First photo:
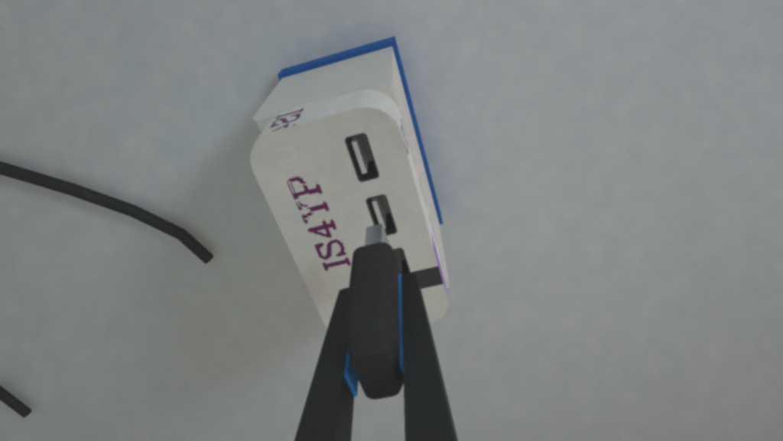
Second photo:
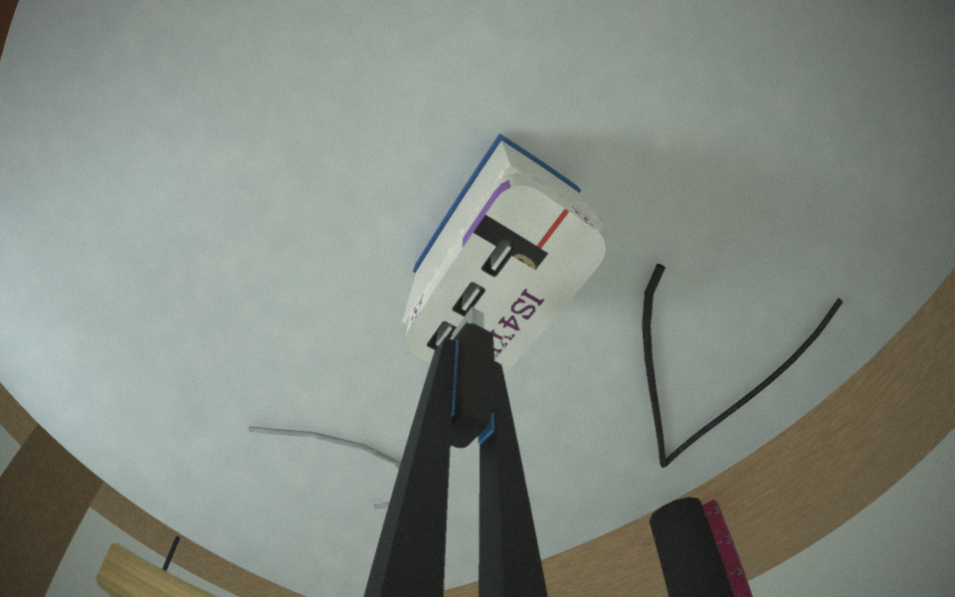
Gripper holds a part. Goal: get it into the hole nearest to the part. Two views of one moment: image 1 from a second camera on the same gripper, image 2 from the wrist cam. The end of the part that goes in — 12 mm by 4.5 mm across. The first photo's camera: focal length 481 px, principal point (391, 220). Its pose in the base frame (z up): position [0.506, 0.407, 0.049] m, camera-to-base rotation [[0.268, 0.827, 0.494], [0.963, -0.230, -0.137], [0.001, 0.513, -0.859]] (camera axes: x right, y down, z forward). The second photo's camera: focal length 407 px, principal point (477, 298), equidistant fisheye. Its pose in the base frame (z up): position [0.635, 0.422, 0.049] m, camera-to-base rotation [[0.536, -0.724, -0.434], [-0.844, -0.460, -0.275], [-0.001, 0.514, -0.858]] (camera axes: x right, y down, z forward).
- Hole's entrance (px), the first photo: (381, 216)
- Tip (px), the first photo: (380, 243)
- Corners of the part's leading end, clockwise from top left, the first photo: (365, 226), (382, 222), (394, 259), (378, 263)
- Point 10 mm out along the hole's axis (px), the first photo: (381, 234)
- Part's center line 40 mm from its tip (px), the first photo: (377, 359)
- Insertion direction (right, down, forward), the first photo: [0.00, -0.51, 0.86]
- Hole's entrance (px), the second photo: (468, 299)
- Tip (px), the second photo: (467, 323)
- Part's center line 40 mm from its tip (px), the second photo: (464, 418)
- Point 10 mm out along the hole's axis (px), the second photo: (467, 315)
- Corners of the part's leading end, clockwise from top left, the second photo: (471, 306), (484, 312), (464, 339), (452, 333)
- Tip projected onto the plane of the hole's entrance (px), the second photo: (468, 299)
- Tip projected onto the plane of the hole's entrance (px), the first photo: (381, 216)
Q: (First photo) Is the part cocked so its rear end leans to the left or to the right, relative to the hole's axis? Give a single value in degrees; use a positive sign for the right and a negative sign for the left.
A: 0.0
